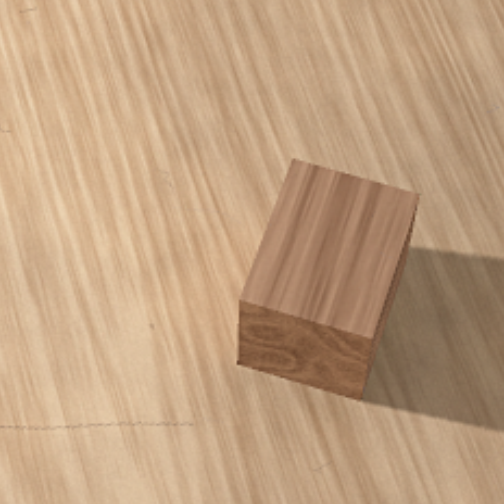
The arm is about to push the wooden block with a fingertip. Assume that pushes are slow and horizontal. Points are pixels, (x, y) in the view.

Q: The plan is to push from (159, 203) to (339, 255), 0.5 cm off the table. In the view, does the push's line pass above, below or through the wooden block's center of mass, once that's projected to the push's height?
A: Above it

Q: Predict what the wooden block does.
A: It slides, and turns clockwise by about 50° (seen from above).
